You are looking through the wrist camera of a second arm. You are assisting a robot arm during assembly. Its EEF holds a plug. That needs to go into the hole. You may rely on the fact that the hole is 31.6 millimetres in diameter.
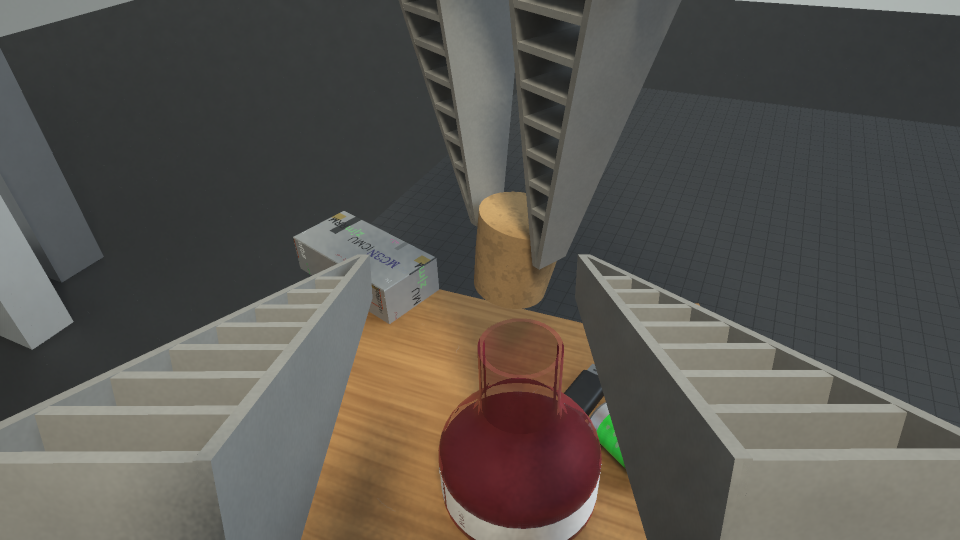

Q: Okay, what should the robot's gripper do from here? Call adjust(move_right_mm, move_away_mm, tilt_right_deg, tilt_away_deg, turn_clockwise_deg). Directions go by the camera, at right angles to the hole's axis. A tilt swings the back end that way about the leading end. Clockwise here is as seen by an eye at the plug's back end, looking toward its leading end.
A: adjust(4.6, -4.7, -9, -1, 0)
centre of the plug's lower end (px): (509,285)
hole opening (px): (520,346)
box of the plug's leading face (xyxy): [474, 264, 544, 308]
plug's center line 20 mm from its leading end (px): (518,243)
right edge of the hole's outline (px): (558,347)
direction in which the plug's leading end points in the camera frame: [-0.13, 0.80, 0.59]
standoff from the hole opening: 28.6 mm
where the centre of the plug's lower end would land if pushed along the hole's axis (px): (509,339)
